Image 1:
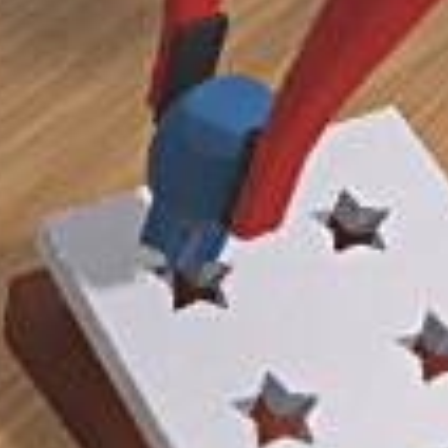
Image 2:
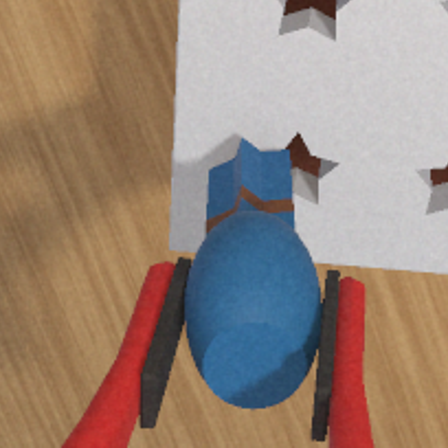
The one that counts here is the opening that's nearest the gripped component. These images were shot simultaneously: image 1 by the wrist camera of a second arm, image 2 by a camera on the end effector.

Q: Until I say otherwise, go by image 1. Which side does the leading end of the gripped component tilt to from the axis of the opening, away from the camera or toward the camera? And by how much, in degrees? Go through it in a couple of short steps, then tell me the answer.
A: If it were straight, the gripped component would be seen about 38° from end-on
It's seen about 29° from end-on
Its tail end leans 38 - 29 = 9° toward the camera, so its leading end points away from the camera
Final answer: 9° away
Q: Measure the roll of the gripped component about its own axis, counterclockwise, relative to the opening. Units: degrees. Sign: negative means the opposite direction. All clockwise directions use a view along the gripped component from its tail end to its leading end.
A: 17
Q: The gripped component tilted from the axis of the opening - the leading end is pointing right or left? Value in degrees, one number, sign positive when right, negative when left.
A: -3
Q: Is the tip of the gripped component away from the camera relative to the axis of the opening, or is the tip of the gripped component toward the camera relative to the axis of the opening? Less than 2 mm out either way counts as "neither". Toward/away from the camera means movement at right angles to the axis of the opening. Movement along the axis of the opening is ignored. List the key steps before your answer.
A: Image 1: leading end at (179, 241), opening at (194, 278)
Image 2: leading end at (252, 168), opening at (294, 171)
Let g be the gap along the axis, d the offset away from image 1's camera, and s the offset to the right in image 1
s ≈ -4.3 mm
In image 1 it looks 5.4 mm out along the axis: 0.6 g + 0.8 d + 0.01 s = 5.4
In image 2 it looks 0.5 mm out along the axis: 0.57 g - 0.51 d - 0.64 s = 0.5
Solving: g = 1.3 mm, d = 5.8 mm
Final answer: Away
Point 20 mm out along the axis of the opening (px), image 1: (217, 206)
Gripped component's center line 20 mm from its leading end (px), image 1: (202, 184)
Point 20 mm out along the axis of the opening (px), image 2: (282, 248)
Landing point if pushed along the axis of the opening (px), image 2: (253, 164)
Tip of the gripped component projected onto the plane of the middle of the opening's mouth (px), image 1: (178, 245)
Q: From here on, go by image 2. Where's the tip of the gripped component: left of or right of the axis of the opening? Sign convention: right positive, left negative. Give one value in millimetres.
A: -7.3
